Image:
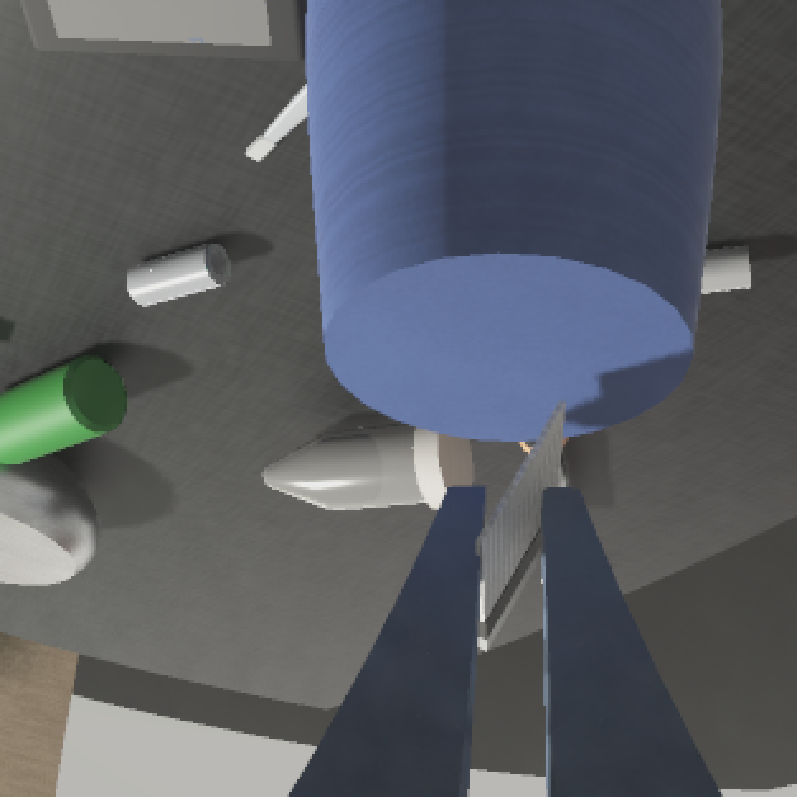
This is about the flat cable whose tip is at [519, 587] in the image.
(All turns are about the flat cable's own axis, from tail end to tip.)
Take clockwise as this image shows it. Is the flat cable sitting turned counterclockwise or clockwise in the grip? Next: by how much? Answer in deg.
26° clockwise
